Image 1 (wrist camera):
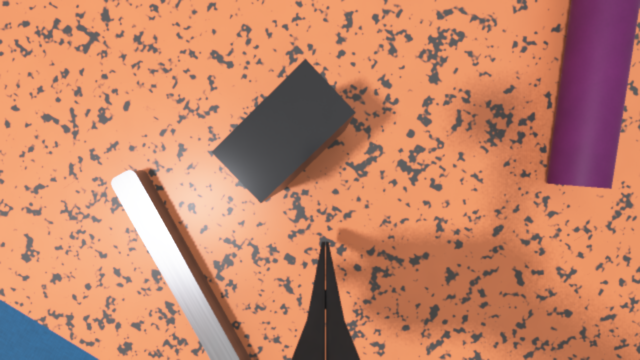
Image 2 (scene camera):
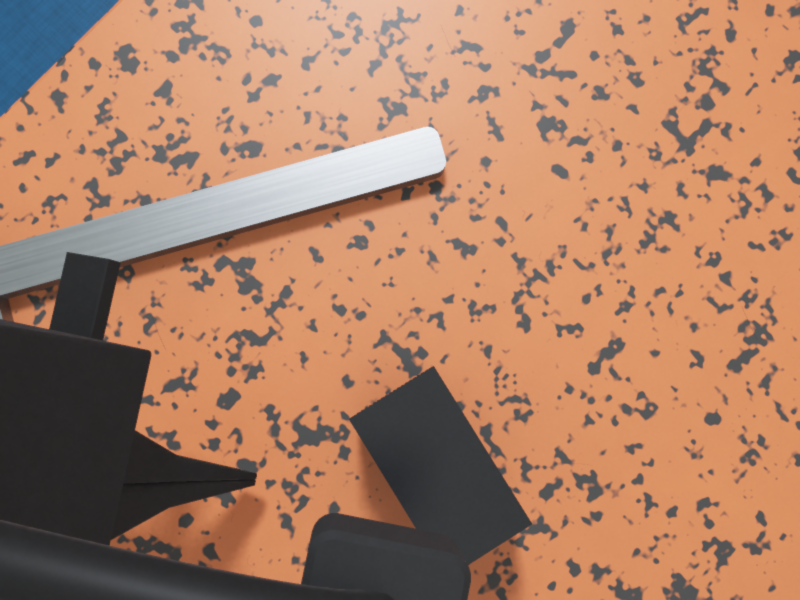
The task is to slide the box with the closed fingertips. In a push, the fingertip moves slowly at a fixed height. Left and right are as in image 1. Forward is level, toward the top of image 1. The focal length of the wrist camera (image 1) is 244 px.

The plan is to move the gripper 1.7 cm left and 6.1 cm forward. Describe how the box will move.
It slides along with almost no turn.

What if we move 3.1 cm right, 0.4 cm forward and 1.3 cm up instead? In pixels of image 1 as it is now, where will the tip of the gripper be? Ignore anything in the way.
[377, 248]

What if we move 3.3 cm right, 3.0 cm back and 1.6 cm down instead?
[370, 280]
